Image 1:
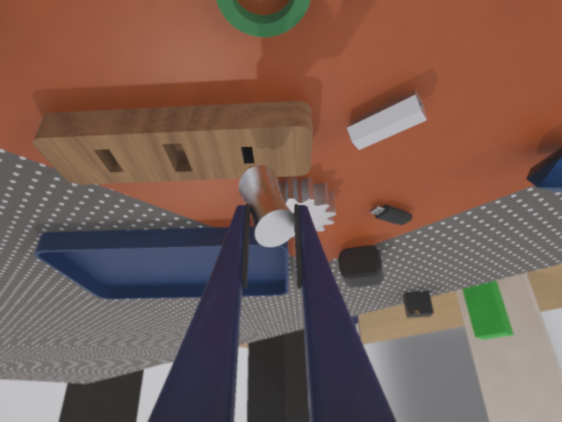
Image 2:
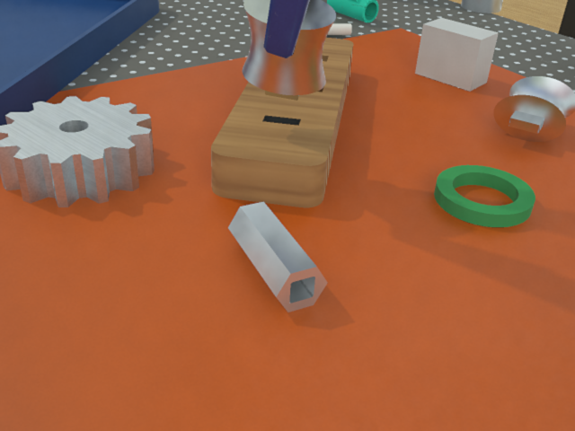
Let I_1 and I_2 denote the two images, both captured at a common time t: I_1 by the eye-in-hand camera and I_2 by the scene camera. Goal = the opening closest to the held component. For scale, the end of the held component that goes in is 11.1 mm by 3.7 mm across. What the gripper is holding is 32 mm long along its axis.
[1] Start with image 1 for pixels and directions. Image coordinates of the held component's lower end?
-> [253, 173]
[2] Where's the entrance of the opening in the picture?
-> [247, 155]
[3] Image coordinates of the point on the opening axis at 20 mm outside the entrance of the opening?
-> [247, 191]
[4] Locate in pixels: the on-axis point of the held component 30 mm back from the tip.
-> [274, 225]
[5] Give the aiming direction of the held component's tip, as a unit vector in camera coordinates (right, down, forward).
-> [-0.32, -0.78, 0.54]
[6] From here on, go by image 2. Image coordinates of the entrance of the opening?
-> [281, 120]
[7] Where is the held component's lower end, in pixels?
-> [282, 94]
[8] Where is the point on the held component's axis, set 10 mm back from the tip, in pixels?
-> [284, 70]
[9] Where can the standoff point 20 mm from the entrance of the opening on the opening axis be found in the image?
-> [284, 63]
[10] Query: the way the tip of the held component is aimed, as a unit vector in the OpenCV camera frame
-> [-0.07, 0.61, 0.79]
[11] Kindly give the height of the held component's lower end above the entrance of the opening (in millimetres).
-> 10.6 mm
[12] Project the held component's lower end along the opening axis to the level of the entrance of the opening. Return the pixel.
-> [281, 123]
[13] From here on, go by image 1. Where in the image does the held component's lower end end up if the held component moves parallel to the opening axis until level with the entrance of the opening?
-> [253, 154]
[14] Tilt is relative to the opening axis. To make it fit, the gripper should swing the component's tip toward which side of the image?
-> Right
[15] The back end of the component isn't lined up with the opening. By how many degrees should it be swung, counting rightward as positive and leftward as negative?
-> -18°
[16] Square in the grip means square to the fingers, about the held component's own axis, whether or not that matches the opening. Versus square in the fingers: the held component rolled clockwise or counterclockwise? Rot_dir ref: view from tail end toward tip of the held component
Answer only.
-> counterclockwise
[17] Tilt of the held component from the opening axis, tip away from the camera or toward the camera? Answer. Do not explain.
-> away
